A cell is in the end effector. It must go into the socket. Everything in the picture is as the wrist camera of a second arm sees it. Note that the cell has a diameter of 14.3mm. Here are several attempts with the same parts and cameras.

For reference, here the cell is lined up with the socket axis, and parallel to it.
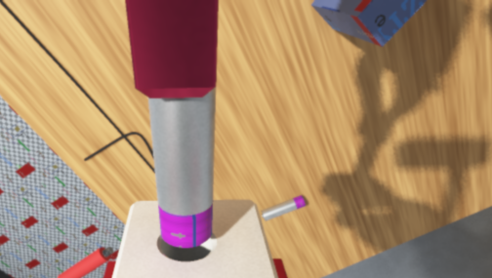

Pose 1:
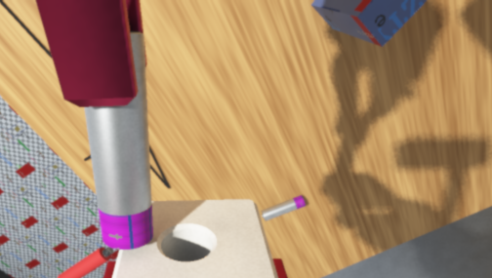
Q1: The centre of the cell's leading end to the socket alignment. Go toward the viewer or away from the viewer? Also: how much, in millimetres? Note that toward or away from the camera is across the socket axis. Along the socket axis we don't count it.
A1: 3.2 mm toward
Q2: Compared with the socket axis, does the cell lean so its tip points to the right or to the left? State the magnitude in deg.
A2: 3.1° left
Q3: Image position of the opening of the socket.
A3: (186, 241)
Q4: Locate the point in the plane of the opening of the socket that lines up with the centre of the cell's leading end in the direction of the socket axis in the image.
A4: (128, 240)

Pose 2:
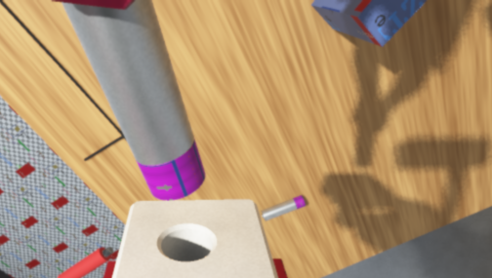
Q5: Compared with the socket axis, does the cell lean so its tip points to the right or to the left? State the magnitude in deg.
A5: 15.3° right
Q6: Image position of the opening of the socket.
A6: (186, 241)
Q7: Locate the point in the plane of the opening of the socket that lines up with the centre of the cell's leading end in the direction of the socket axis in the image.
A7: (180, 241)

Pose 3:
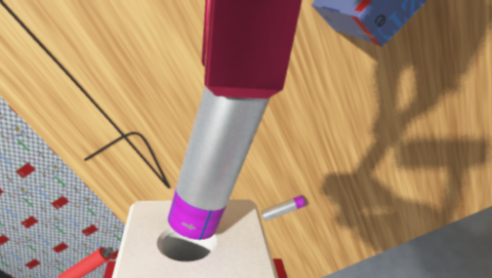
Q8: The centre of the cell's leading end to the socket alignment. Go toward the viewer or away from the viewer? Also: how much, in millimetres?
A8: 2.8 mm toward
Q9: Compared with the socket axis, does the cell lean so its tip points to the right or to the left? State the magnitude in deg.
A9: 16.0° left
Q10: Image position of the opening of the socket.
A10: (186, 241)
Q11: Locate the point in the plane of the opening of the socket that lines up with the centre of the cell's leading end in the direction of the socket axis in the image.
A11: (192, 235)
